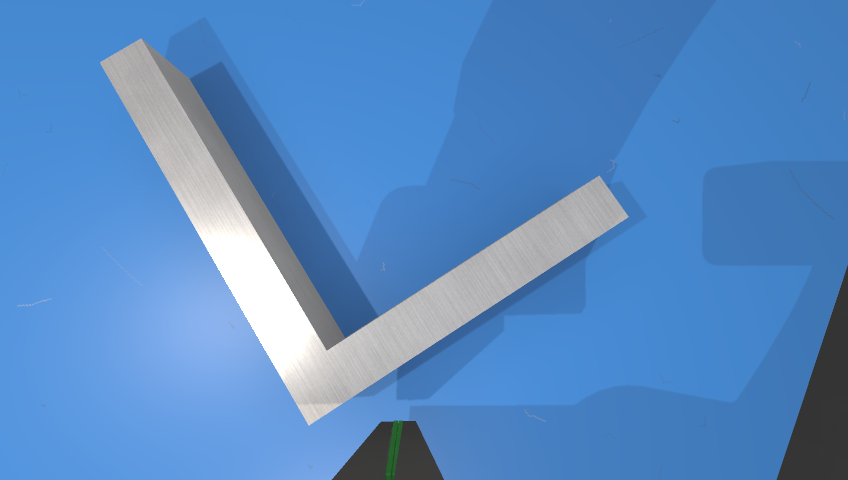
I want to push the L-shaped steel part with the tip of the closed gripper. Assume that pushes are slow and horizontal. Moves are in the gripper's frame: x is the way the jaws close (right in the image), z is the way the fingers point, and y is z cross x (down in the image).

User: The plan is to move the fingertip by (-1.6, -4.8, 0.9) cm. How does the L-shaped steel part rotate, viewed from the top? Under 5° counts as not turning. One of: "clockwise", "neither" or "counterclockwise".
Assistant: neither
